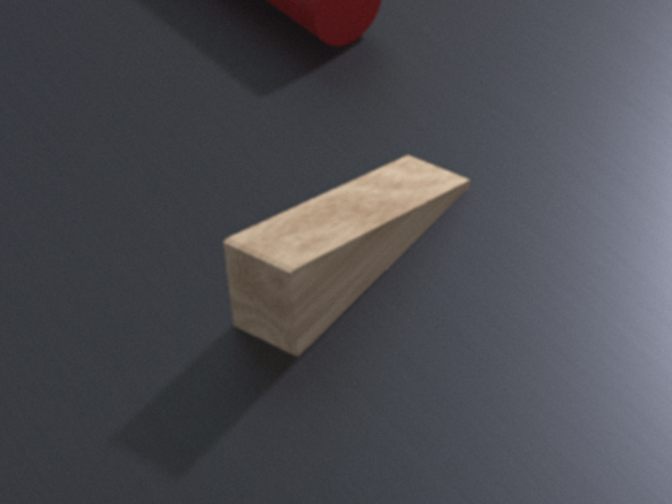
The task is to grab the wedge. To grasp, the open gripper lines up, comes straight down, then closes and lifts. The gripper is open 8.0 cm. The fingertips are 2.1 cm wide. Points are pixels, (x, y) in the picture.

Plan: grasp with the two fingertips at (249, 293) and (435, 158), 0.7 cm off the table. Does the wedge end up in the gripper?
No
